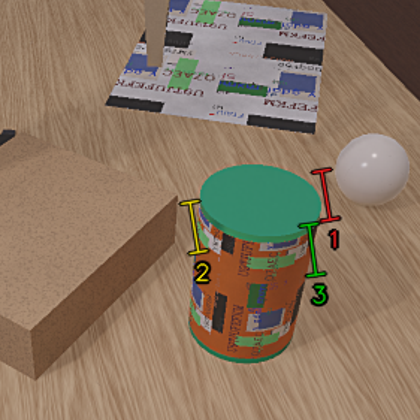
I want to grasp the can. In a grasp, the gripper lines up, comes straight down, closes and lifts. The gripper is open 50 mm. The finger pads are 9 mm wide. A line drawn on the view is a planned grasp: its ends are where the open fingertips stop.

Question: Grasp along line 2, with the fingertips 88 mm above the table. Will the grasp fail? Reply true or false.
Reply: true
